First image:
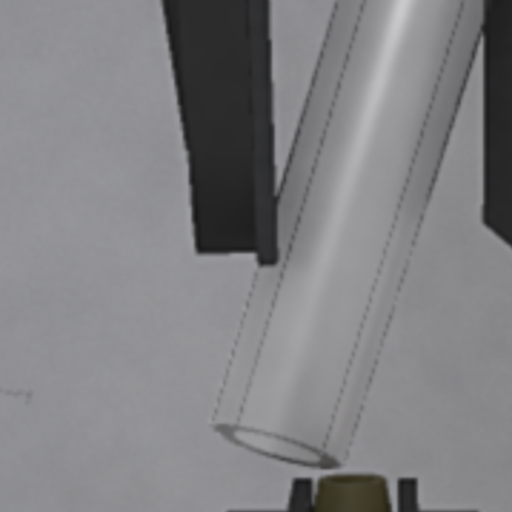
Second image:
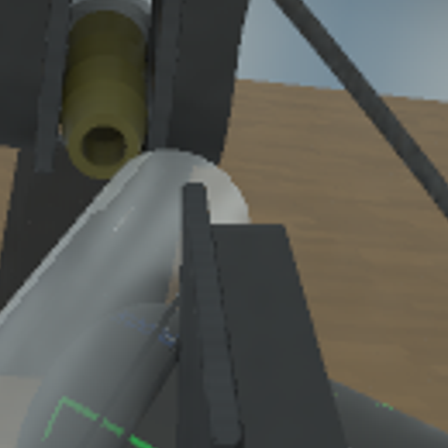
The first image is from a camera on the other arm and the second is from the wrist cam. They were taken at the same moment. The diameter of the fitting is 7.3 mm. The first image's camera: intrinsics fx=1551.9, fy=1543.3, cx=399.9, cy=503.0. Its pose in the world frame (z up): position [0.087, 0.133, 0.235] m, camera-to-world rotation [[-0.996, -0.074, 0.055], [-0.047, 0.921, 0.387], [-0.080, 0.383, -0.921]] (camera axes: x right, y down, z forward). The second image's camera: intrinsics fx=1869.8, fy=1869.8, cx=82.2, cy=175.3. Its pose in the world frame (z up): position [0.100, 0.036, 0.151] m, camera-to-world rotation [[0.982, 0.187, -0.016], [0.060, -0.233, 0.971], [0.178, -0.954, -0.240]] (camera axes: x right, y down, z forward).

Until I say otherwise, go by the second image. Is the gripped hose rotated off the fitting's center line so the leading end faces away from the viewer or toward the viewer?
Away

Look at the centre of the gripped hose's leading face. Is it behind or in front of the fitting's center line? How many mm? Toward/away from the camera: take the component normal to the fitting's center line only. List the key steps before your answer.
The second image: leading end at x=177, y=218, fitting at x=103, y=146
The first image: leading end at x=277, y=446, fitting at x=351, y=479
Let g be the gap along the axis, d the offset away from the second image's camera, and s the offset to the right in the second image
s ≈ 5.7 mm
In the second image it looks 5.6 mm out along the axis: 0.4 g + 0.91 d - 0.04 s = 5.6
In the first image it looks 2.9 mm out along the axis: 0.98 g + 0.19 d - 0.02 s = 2.9
Solving: g = 2.0 mm, d = 5.5 mm
=> 5.5 mm behind

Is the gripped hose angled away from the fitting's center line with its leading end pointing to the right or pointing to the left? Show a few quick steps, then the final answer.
Leading end at x=177, y=218
30 mm back along its center line: x=45, y=401
If it were straight, that would be at x=191, y=422
The difference has a component of 145.5 px to the left
At about 15.46 px/mm, that's 145.5 / 15.46 = 9.4 mm
Its back end leans asin(9.4 / 30) = 18° that way, so its leading end points to the right
=> Right

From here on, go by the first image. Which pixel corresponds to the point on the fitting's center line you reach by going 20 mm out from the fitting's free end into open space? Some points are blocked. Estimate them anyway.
x=346, y=230

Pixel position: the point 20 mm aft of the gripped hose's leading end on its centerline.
x=347, y=216

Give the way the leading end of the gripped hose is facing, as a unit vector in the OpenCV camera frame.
[-0.30, 0.94, 0.18]

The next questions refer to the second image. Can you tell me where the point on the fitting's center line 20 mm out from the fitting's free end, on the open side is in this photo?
x=101, y=262

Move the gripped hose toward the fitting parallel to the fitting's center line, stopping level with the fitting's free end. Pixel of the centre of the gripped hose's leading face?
x=176, y=207

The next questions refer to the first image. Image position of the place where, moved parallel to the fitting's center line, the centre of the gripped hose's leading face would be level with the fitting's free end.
x=278, y=469
